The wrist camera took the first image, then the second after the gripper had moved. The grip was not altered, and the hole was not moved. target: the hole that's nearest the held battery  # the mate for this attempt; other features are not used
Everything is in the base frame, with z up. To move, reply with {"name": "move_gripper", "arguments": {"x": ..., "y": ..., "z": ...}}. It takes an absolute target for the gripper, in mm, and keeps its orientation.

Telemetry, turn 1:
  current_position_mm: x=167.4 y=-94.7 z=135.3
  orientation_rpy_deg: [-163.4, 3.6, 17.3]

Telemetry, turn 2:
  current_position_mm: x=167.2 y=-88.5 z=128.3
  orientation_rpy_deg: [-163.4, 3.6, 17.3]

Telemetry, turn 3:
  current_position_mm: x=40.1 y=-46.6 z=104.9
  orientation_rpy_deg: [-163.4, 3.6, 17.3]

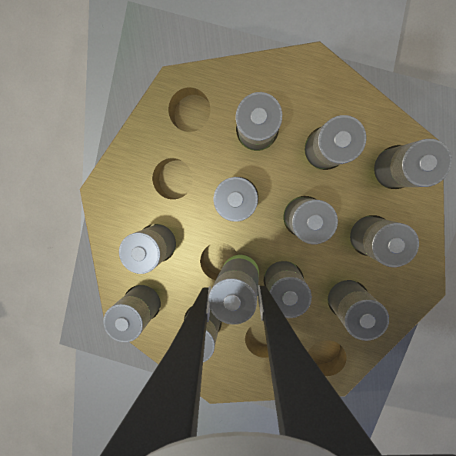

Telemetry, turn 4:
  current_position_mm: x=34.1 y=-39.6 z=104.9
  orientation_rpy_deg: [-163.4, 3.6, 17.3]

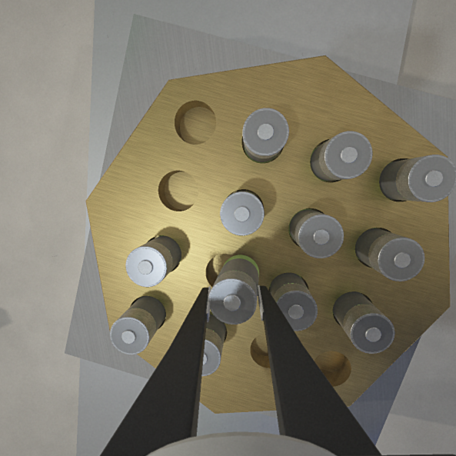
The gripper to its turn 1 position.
{"name": "move_gripper", "arguments": {"x": 167.4, "y": -94.7, "z": 135.3}}
